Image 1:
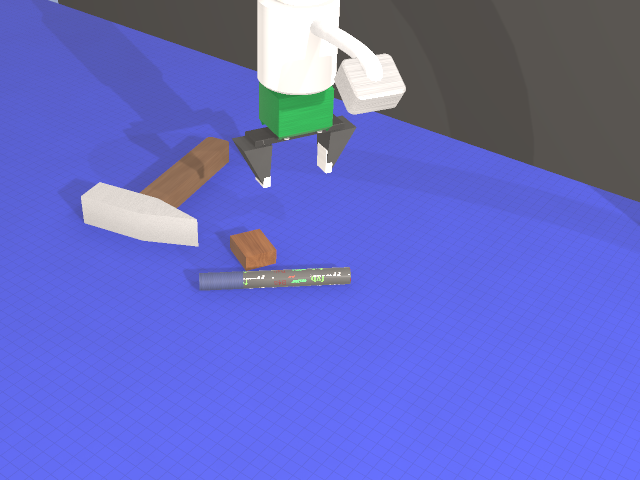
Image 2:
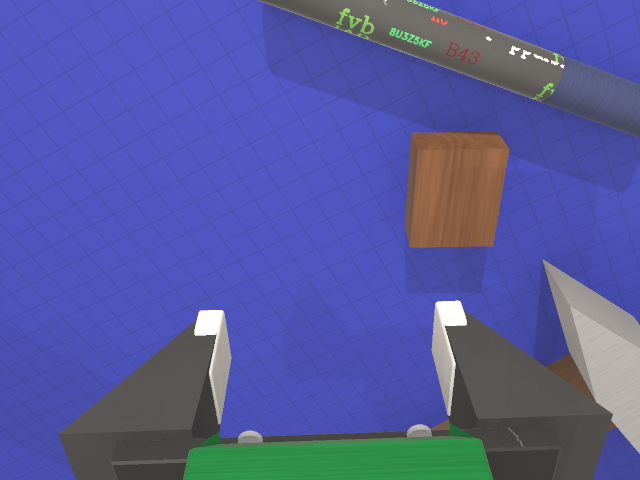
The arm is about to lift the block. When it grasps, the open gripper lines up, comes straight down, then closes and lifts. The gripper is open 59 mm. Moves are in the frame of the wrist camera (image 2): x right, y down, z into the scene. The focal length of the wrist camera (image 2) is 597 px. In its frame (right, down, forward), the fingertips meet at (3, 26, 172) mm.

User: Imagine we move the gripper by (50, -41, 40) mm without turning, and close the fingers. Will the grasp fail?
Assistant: Yes
